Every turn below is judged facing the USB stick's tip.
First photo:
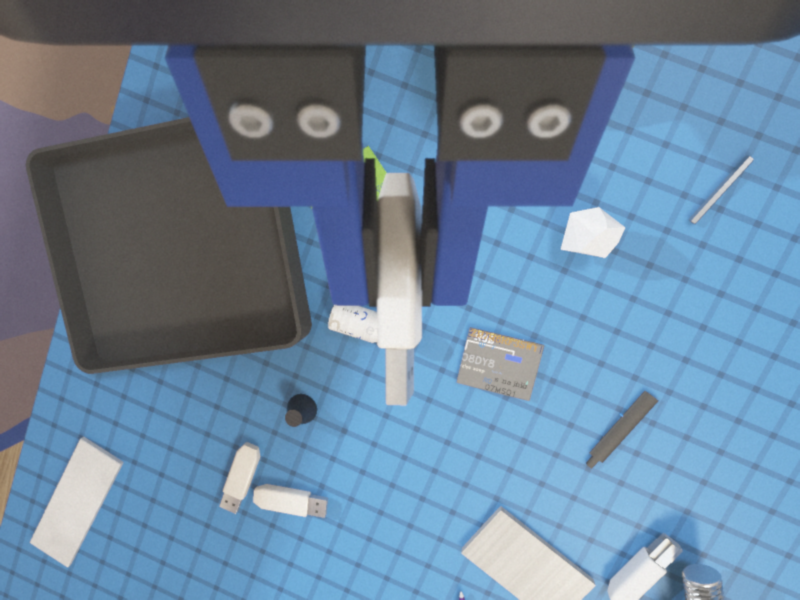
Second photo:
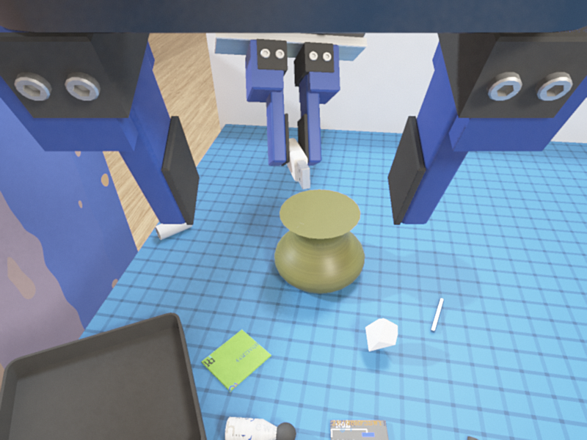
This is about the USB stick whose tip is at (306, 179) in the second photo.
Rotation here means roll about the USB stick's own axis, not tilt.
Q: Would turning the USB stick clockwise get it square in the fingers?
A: yes

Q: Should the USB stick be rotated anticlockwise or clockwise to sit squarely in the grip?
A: clockwise
